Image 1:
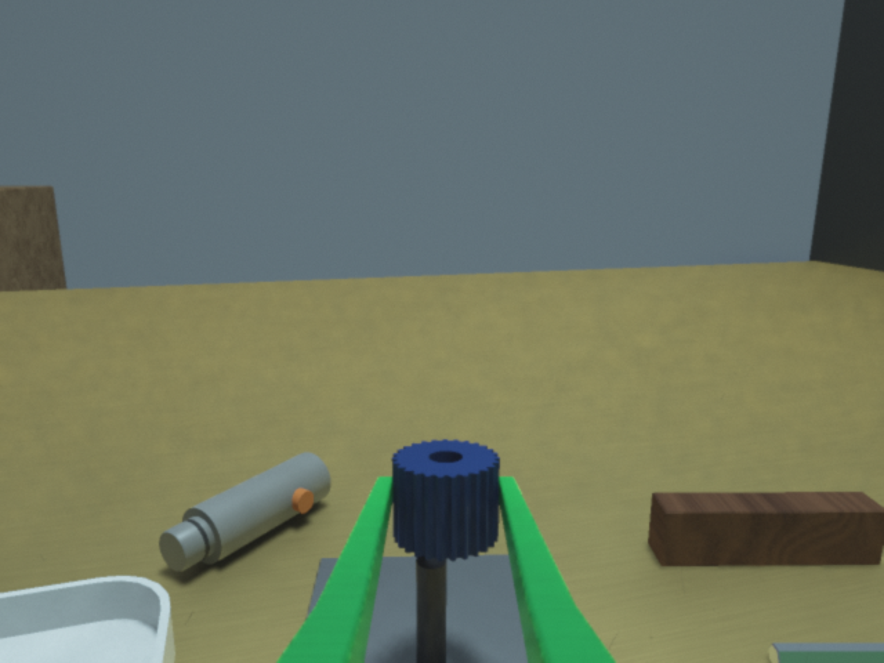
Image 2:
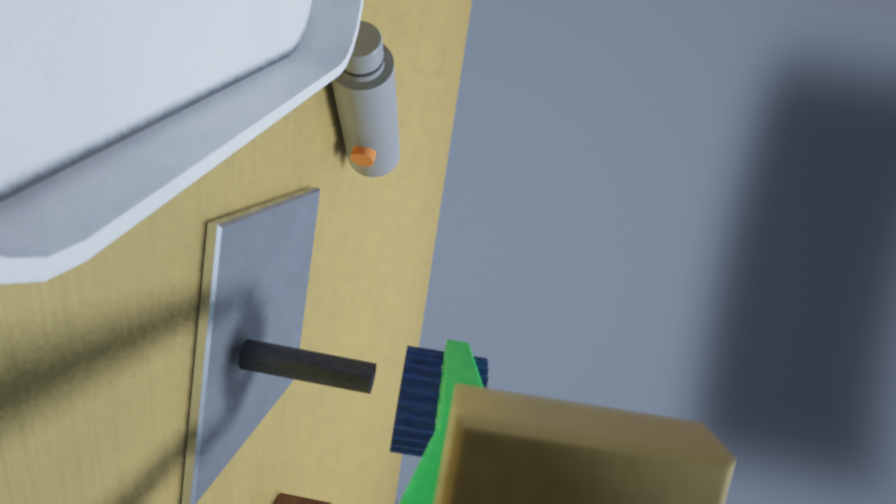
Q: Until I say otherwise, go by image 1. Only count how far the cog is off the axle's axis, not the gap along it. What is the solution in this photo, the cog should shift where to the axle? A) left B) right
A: A
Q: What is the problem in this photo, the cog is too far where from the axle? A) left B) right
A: B
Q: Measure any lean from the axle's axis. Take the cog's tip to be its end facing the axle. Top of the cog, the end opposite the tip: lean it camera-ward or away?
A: Camera-ward
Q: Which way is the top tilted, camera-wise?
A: Away from the camera.
